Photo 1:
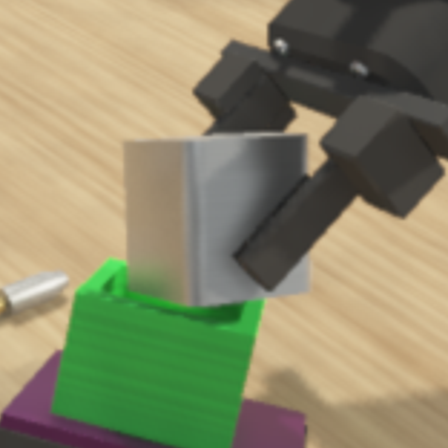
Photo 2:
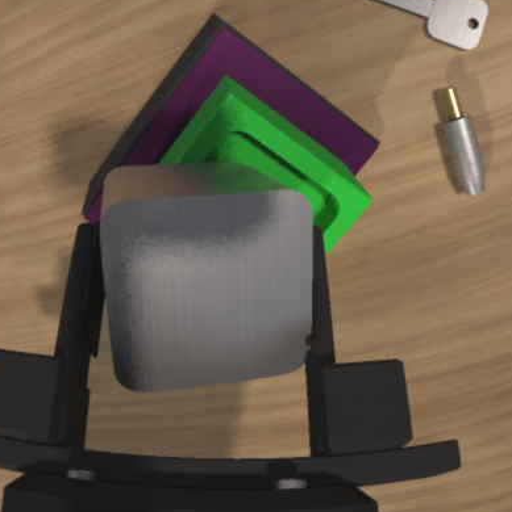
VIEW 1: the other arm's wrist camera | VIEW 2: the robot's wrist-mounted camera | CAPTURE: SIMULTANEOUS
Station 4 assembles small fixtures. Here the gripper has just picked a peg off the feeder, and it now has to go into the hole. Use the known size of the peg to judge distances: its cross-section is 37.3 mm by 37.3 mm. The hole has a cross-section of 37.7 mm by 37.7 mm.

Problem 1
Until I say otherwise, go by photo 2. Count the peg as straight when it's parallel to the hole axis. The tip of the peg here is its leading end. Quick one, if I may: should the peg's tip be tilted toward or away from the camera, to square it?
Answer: Toward
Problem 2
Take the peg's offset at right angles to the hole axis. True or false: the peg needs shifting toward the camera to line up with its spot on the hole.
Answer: True
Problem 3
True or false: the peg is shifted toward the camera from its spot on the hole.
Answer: False
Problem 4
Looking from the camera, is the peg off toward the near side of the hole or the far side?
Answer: Far side
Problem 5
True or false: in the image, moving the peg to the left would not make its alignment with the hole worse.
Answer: False
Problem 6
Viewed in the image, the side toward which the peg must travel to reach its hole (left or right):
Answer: Right
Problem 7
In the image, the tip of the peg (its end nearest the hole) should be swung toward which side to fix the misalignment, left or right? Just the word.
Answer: right
